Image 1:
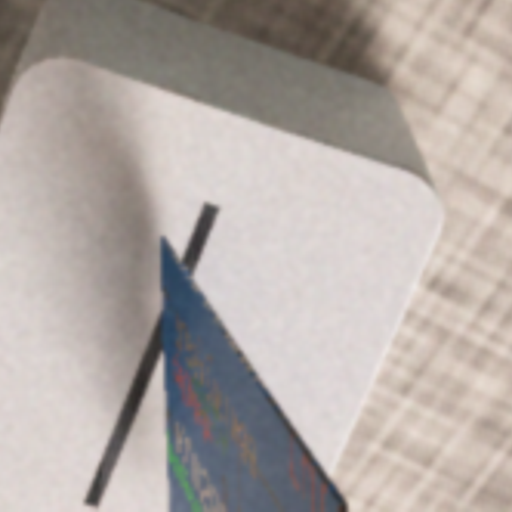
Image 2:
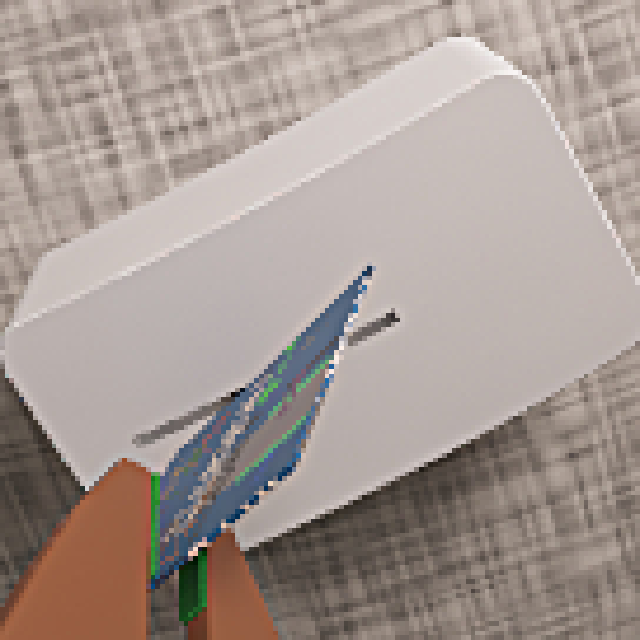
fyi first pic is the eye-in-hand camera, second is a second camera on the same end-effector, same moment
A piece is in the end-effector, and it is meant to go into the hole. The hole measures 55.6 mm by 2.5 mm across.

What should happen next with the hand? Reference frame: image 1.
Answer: Swing the piece's rear end 11.6 degrees to the left and 6.1 degrees away from the viewer, pivoting on its tip. Twist it 20.4 degrees clockwise, as seen from its rear end. Move the piece 3.0 mm to the left and 5.1 mm toward the viewer. Then guide it straight in.
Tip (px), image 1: (167, 405)
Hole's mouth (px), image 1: (148, 363)
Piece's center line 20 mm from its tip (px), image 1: (196, 462)
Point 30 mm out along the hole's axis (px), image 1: (143, 467)
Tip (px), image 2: (272, 364)
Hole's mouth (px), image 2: (264, 383)
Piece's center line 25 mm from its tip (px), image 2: (245, 415)
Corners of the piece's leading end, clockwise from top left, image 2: (181, 447), (365, 268), (369, 271), (185, 450)
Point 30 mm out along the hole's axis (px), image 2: (269, 457)
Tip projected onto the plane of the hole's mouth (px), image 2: (272, 356)
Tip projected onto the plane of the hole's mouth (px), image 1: (167, 394)
